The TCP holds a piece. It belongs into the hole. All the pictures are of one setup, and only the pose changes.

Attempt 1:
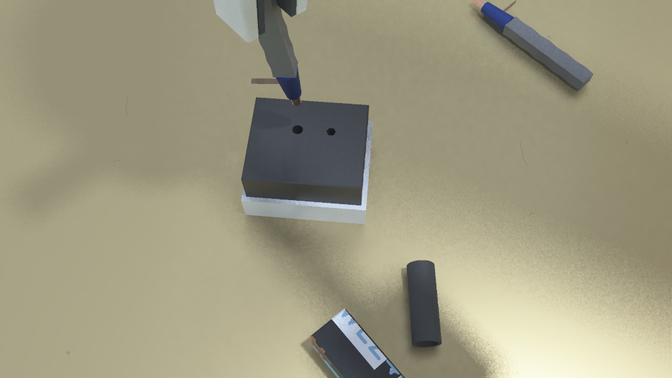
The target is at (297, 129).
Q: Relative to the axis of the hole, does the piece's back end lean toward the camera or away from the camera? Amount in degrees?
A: Toward, 5°

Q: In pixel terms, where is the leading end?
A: (296, 102)

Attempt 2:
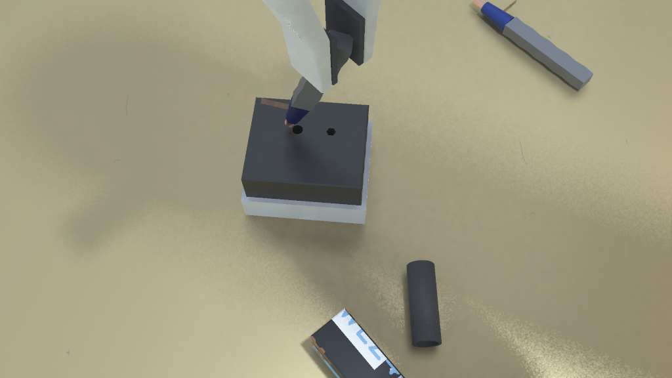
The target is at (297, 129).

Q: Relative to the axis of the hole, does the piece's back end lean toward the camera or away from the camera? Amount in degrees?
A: Toward, 14°

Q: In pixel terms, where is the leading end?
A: (289, 123)

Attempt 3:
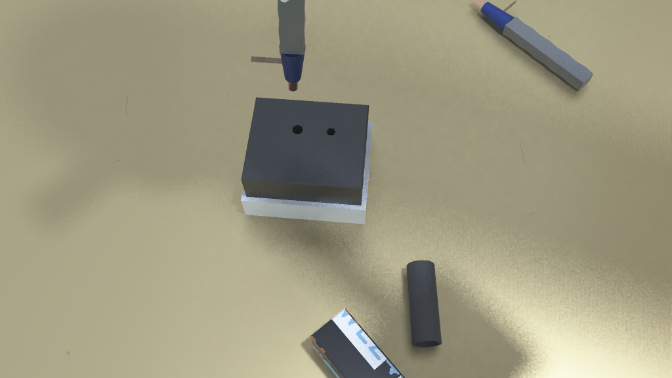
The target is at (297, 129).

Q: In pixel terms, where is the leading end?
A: (293, 87)

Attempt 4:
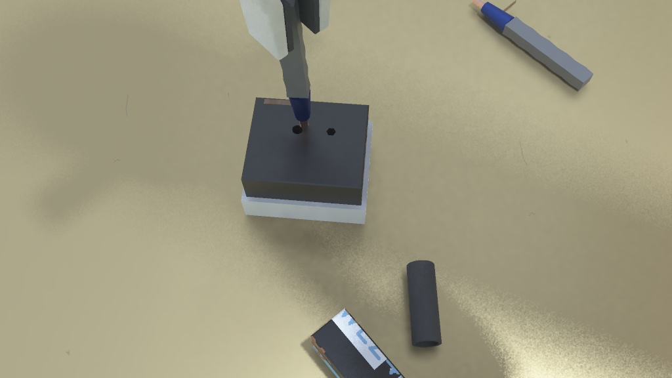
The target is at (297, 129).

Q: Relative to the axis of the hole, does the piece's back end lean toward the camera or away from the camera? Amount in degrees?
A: Away, 1°

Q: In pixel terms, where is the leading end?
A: (304, 124)

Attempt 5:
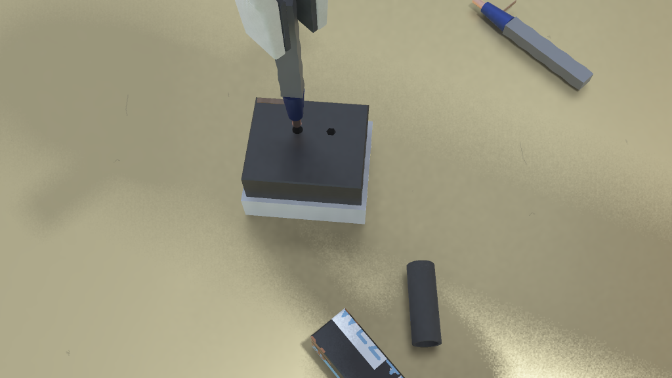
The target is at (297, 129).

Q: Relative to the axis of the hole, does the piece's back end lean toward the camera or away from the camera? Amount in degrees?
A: 0°

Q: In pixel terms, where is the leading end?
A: (296, 124)

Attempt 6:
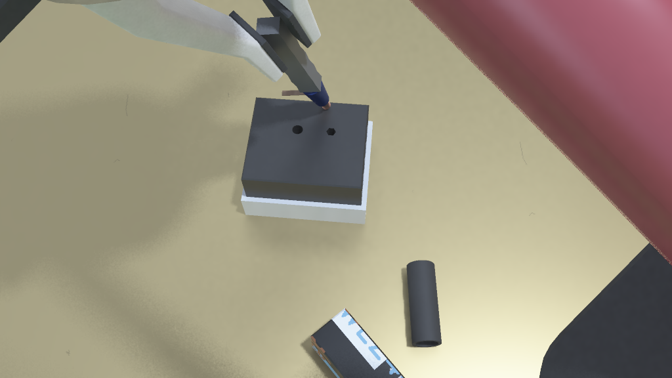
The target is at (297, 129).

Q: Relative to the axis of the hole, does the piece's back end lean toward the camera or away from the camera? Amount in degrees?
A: Toward, 12°

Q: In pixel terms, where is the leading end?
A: (326, 105)

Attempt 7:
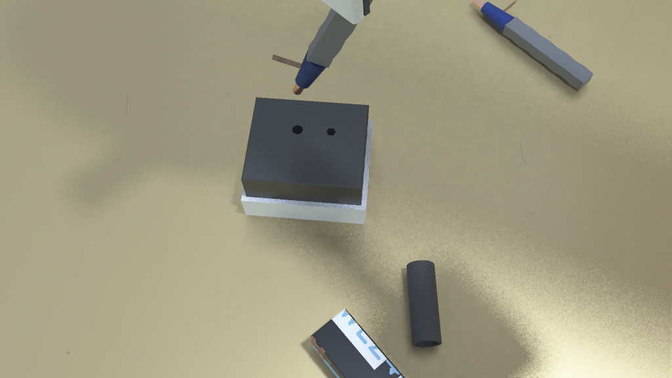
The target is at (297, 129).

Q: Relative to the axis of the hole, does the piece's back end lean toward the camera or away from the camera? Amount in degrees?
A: Toward, 6°

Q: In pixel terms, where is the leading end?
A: (296, 91)

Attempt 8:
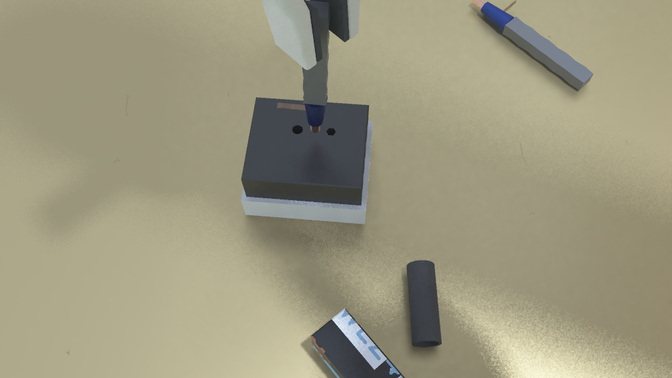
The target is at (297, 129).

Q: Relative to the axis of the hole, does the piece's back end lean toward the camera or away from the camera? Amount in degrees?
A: Toward, 3°

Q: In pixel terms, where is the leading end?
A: (315, 129)
